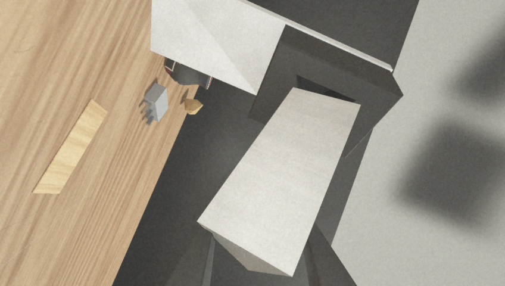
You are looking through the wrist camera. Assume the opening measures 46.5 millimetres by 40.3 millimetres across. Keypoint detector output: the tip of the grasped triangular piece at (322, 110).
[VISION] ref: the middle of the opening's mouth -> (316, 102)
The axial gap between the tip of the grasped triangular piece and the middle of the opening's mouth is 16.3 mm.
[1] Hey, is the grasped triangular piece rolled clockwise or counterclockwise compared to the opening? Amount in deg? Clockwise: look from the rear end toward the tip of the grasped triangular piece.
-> 20 degrees counterclockwise

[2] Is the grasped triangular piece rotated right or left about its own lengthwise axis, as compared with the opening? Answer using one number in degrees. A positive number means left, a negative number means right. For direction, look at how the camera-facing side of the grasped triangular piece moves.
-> 20

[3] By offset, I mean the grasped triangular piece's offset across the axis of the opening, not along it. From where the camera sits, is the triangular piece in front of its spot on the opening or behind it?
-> in front

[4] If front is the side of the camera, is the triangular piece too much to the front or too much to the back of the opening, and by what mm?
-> Too much to the front, 3 mm.

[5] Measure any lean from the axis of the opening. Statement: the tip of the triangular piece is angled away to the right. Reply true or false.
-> true

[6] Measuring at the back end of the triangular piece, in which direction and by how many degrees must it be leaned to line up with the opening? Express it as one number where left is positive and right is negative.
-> -19°

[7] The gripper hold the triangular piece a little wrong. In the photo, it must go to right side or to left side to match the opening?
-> Left side

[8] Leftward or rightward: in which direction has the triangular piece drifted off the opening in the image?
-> Rightward

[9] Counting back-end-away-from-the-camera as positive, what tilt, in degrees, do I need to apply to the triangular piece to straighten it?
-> -6 degrees

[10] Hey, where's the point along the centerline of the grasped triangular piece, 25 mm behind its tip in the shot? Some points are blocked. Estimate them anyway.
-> (308, 135)

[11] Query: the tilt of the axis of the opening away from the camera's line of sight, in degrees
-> 30

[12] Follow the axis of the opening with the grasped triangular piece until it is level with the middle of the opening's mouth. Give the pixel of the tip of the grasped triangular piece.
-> (321, 98)
